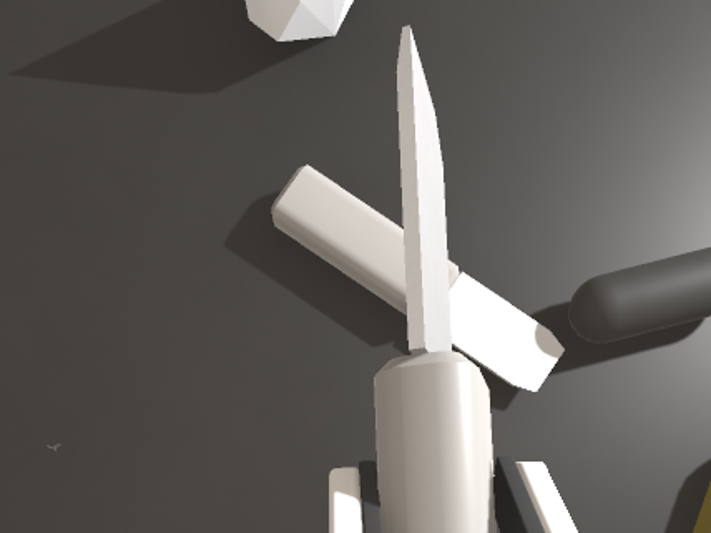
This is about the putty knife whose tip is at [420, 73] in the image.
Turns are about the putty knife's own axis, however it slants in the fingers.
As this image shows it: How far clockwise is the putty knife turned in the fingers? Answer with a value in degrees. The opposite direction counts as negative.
-18.6
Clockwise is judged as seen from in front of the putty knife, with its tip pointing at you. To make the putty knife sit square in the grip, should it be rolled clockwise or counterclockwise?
counterclockwise
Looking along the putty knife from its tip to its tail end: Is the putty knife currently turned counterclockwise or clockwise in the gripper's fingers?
clockwise
